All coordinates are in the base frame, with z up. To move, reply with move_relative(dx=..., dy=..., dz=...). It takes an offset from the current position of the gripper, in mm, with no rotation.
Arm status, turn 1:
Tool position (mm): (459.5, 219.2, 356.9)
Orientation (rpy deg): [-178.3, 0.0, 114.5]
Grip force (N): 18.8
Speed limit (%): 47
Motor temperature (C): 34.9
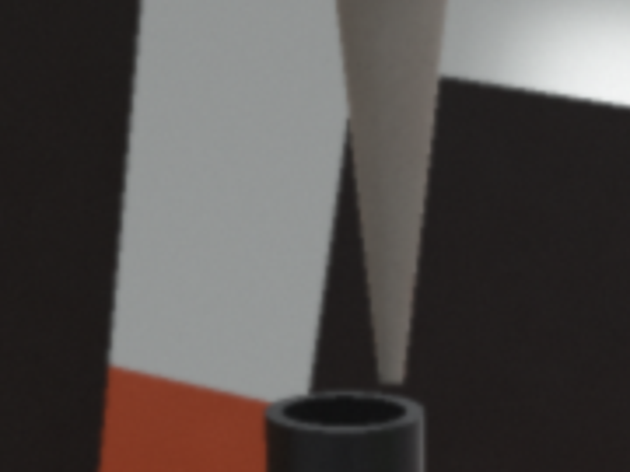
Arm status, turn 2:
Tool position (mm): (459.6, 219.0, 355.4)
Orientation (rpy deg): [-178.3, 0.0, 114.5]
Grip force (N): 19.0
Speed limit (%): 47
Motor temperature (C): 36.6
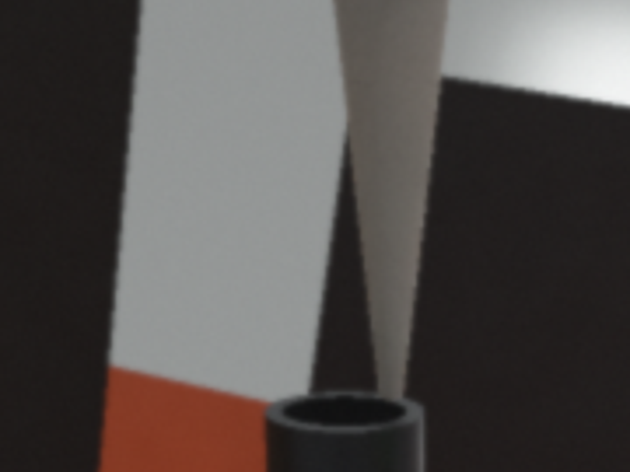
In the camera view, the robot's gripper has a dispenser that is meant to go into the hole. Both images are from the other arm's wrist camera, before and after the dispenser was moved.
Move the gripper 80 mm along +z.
move_relative(dx=0.0, dy=0.0, dz=80.0)

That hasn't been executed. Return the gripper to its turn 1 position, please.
move_relative(dx=-0.1, dy=0.2, dz=1.5)
